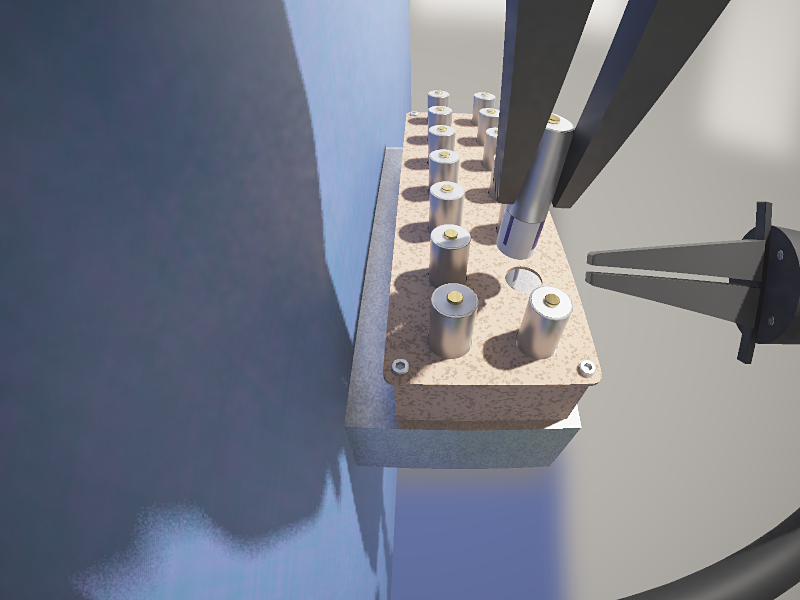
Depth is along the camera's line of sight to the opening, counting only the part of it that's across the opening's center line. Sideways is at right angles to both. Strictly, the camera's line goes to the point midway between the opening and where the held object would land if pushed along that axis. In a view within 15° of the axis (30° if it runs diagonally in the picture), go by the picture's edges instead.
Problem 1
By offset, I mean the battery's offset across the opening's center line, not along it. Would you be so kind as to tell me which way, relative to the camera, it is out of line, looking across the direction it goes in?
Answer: Toward the camera
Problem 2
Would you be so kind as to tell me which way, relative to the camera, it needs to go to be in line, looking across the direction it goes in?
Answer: Away from the camera
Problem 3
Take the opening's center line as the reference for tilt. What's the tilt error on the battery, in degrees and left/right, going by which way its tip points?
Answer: 4° left
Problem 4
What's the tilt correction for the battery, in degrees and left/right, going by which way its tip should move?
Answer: 4° right
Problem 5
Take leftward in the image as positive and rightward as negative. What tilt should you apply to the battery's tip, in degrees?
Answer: -4°
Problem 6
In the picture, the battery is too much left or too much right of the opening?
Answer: Too much left
